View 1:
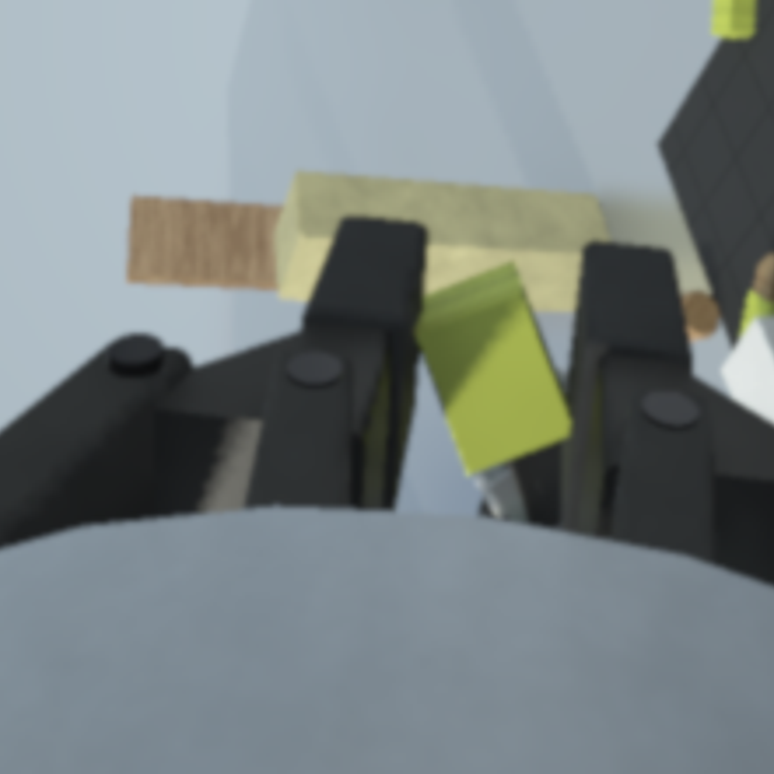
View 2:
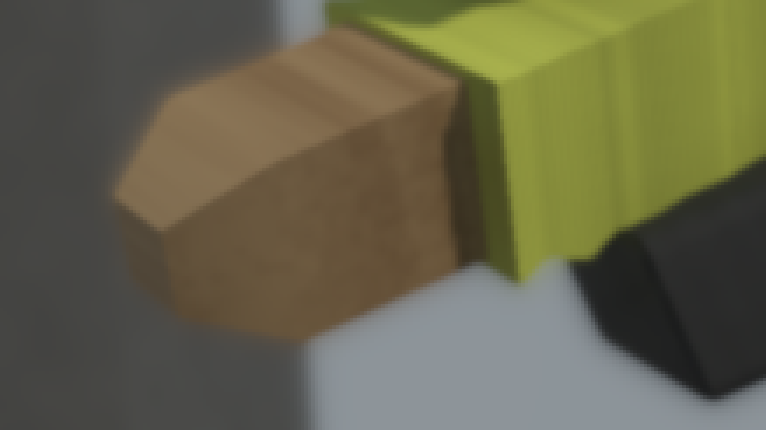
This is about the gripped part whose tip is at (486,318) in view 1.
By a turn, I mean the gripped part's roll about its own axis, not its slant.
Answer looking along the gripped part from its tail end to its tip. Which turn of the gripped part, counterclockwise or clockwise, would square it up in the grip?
Clockwise
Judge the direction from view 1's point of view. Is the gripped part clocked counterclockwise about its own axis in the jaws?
Yes
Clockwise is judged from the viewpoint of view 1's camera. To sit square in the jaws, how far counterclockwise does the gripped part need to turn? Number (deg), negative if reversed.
-27
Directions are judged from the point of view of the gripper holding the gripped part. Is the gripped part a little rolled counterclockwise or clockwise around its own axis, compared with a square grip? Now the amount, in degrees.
Counterclockwise, 27°
